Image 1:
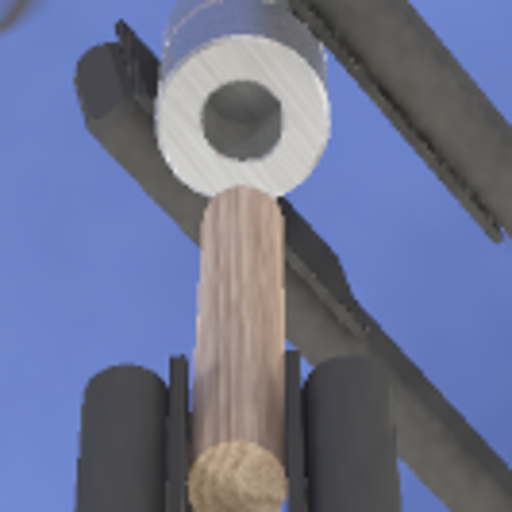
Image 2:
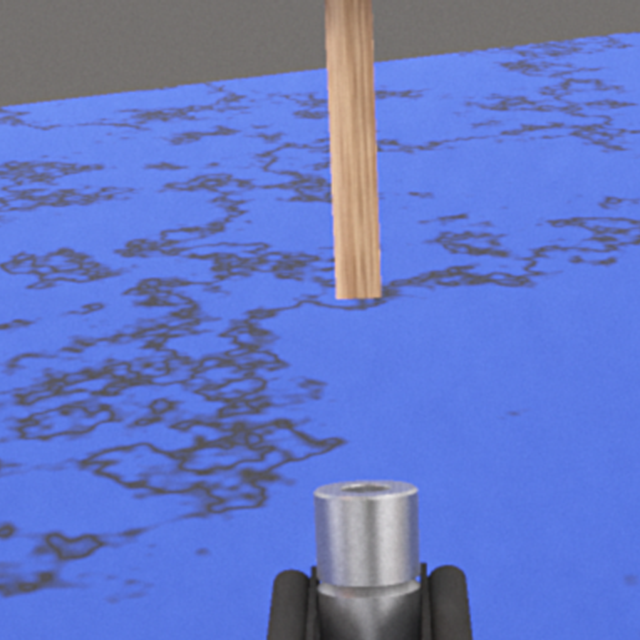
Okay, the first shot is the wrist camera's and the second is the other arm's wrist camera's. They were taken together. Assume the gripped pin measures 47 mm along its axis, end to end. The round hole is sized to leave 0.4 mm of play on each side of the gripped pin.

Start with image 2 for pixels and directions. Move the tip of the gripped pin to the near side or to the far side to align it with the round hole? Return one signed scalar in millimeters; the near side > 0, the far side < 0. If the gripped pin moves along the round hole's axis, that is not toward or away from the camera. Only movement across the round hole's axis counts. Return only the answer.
0
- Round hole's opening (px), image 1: [242, 122]
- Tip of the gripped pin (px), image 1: [242, 223]
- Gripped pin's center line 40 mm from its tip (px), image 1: [238, 437]
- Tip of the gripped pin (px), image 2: [358, 297]
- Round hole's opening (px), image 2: [365, 488]
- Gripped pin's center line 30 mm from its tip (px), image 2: [349, 46]
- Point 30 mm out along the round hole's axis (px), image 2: [357, 254]
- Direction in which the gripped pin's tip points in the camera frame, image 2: [0.03, 0.97, 0.25]
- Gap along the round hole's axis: 25 mm
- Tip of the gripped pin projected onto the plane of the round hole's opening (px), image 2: [365, 488]
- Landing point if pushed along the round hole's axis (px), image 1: [244, 124]
